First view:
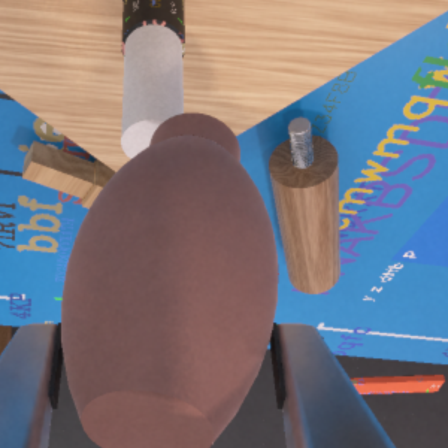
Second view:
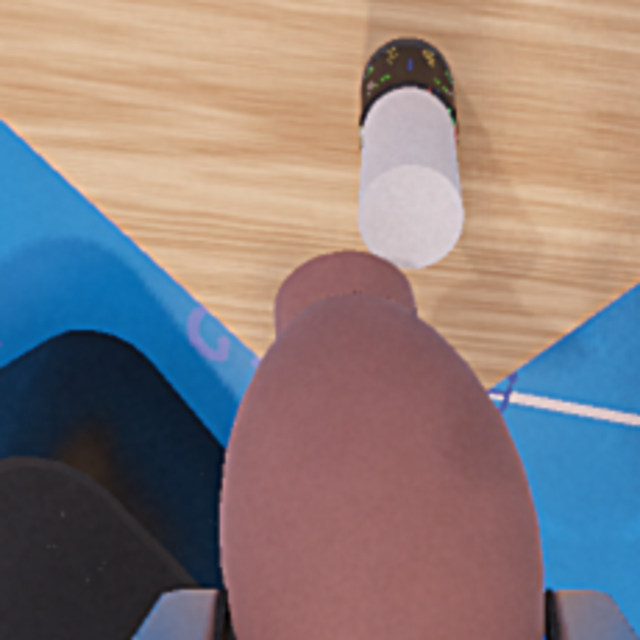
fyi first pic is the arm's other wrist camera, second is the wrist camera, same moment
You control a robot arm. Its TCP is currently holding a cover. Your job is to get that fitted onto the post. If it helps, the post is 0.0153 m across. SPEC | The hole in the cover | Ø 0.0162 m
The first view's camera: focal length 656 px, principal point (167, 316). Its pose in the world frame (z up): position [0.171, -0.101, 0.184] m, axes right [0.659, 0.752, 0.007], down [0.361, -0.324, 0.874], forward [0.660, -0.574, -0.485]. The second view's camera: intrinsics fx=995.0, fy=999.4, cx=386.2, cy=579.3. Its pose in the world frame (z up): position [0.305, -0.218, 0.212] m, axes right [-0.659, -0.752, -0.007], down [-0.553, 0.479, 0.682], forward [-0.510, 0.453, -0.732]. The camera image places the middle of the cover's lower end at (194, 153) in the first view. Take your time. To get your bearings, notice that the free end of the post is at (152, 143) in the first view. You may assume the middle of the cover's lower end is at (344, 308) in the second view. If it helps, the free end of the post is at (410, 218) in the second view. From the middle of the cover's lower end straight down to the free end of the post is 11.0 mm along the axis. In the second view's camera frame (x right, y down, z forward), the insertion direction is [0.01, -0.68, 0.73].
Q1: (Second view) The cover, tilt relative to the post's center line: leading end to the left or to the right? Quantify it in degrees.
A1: Left, 8°

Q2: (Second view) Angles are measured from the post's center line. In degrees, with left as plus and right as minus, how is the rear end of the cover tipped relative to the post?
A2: -8°

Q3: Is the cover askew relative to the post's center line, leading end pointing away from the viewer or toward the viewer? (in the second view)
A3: Toward

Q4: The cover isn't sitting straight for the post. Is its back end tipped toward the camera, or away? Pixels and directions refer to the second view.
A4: Away

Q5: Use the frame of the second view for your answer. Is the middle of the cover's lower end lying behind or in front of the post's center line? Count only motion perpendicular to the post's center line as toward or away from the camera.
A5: Behind
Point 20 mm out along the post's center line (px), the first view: (152, 209)
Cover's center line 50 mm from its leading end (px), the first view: (165, 321)
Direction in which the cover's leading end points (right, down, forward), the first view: [0.13, -0.74, 0.66]
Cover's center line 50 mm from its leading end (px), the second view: (388, 602)
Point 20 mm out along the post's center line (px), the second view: (412, 283)
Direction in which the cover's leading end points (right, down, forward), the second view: [-0.13, -0.82, 0.56]
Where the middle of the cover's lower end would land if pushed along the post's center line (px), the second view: (347, 273)
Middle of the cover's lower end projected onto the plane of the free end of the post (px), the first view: (193, 117)

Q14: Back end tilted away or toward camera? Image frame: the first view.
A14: toward

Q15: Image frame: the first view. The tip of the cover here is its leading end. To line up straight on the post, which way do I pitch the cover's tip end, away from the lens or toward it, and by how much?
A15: Toward the lens, 13°
